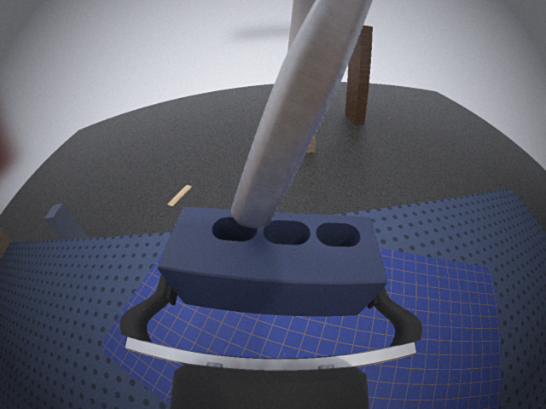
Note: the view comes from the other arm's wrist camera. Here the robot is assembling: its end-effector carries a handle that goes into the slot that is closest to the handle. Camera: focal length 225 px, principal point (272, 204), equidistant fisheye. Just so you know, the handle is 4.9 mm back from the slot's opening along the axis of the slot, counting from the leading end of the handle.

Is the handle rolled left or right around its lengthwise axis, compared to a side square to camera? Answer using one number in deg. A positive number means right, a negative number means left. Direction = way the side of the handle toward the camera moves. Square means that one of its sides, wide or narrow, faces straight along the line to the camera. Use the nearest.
+13.1

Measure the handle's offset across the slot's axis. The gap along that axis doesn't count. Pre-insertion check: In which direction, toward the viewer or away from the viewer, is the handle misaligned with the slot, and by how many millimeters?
Toward the viewer, 1.6 mm

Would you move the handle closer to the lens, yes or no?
No

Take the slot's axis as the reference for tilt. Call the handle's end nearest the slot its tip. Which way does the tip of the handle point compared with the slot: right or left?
Left

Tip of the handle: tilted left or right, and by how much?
Left by 18.7°

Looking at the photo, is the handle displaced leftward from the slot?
No

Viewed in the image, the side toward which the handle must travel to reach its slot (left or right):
Left

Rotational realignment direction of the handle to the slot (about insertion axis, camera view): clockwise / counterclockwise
clockwise

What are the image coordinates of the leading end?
(248, 221)

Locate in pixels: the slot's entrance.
(234, 228)

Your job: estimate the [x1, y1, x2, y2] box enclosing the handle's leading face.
[236, 215, 260, 228]

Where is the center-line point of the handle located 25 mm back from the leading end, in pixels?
(268, 172)

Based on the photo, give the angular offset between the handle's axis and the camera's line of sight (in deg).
44.2 degrees

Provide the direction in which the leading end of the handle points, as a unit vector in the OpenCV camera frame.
[-0.34, 0.70, 0.63]

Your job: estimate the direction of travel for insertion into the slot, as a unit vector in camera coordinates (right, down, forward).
[-0.01, 0.73, 0.69]

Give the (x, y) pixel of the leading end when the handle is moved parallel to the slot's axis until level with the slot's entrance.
(249, 229)

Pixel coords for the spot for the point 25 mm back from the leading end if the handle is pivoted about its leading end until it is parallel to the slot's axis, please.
(243, 169)

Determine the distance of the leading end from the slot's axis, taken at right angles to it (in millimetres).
6.3 mm
